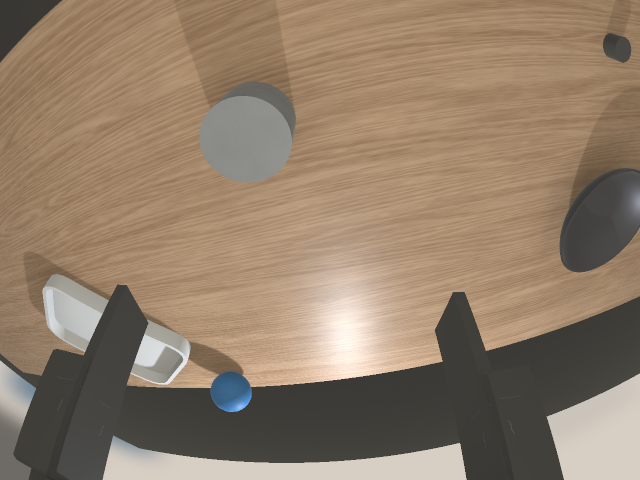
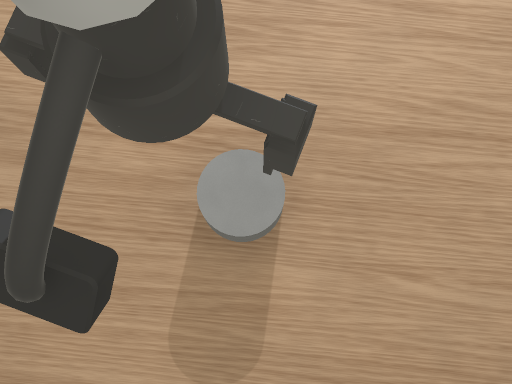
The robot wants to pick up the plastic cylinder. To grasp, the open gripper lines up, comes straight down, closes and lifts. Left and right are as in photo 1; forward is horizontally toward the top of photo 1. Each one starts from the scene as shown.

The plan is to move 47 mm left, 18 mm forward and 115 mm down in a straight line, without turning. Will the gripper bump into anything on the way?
No.

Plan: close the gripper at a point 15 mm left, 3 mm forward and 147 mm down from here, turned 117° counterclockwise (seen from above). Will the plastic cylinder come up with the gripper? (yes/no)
yes

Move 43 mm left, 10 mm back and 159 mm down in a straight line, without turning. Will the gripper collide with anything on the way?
No.

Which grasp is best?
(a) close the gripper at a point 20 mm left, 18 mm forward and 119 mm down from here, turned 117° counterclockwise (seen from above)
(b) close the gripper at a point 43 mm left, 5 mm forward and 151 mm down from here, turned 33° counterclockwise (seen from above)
(b)

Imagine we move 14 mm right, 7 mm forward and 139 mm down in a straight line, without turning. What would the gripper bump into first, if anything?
The plastic cylinder

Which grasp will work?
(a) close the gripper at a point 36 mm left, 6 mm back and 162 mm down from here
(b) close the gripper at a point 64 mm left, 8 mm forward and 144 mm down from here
(a)

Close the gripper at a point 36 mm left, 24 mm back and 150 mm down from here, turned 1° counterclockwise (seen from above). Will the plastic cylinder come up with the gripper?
No

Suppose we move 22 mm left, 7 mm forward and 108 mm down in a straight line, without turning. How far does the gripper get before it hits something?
All the way

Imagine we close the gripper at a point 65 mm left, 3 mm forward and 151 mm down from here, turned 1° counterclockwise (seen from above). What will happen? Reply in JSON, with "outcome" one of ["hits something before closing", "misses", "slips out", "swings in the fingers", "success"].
{"outcome": "hits something before closing"}

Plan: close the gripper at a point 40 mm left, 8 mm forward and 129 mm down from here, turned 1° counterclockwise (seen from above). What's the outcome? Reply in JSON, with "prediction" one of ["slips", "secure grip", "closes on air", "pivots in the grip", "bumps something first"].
{"prediction": "secure grip"}

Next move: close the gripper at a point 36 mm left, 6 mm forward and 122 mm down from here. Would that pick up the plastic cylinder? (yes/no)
no

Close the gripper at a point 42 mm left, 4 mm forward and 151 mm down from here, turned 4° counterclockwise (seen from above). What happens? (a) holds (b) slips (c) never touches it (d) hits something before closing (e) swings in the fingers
a

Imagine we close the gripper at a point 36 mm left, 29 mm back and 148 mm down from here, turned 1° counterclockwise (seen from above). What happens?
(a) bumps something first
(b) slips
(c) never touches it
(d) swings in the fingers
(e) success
b
